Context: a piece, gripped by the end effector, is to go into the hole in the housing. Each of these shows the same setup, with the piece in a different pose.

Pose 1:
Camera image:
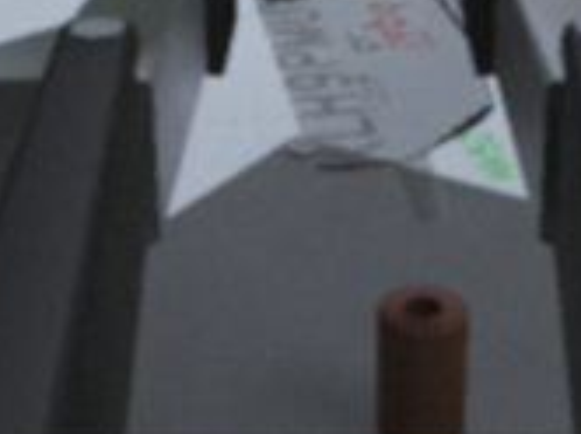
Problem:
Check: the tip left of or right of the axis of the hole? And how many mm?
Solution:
Right, 0.9 mm
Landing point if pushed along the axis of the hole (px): (430,299)

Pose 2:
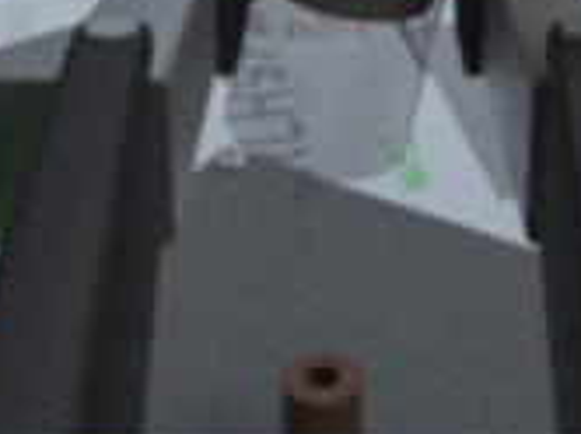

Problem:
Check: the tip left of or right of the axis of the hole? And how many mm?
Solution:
Left, 2.4 mm
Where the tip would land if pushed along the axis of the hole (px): (304,376)

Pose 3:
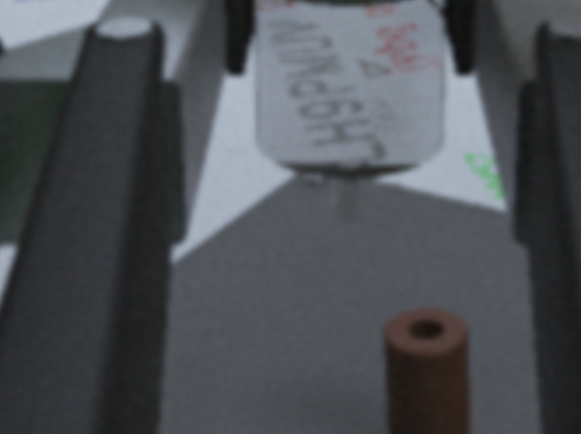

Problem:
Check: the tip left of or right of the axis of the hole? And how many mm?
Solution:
Left, 9.2 mm
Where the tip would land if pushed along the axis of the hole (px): (357,343)

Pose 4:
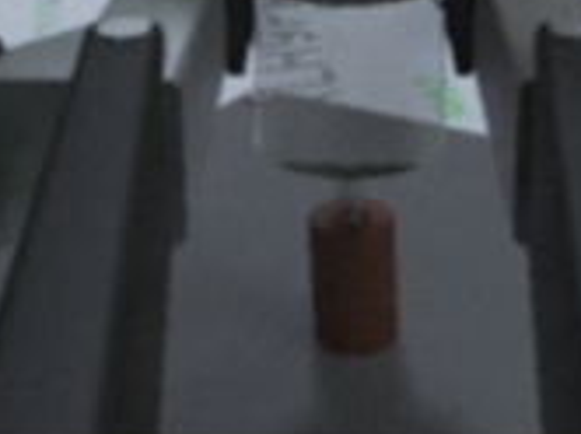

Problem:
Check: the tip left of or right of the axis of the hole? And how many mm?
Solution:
Left, 0.1 mm
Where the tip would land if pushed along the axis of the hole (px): (350,226)

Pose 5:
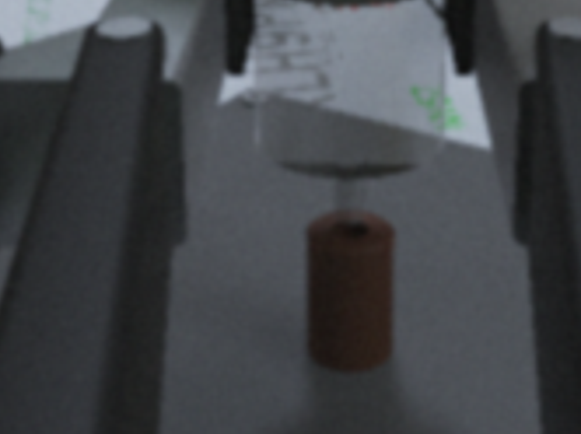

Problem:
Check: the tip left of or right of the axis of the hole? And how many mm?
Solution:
0.0 mm
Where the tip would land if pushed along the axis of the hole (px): (350,229)

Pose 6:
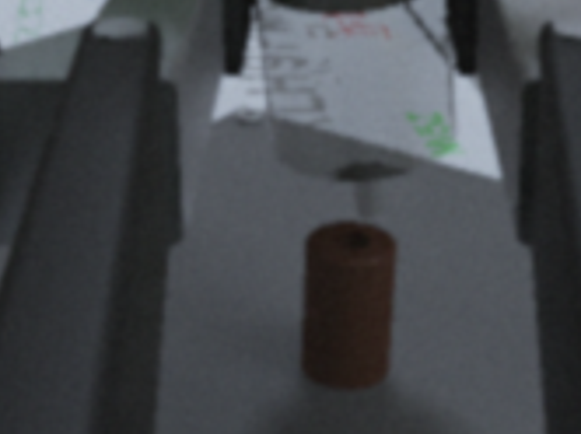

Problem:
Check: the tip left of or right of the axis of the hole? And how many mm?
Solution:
Right, 2.2 mm
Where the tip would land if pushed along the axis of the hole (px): (370,214)

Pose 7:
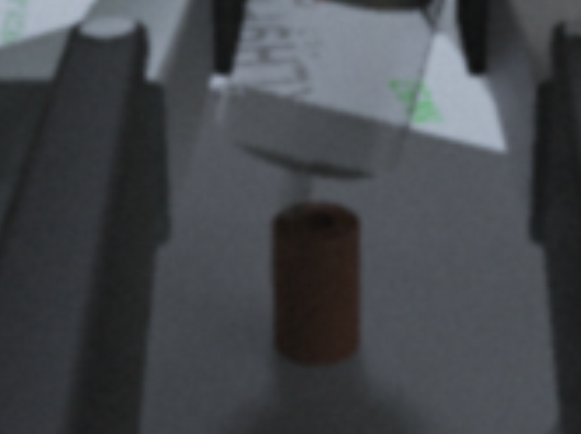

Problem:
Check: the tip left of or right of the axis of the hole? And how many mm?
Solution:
Left, 3.2 mm
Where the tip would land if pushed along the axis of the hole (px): (291,215)

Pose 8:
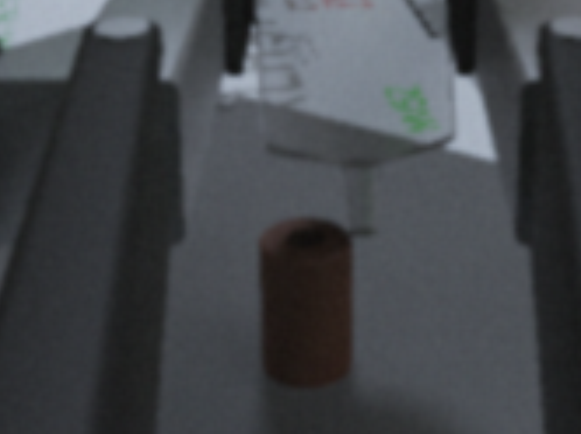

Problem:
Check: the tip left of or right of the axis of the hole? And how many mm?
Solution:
Right, 7.3 mm
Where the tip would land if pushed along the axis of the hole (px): (365,240)
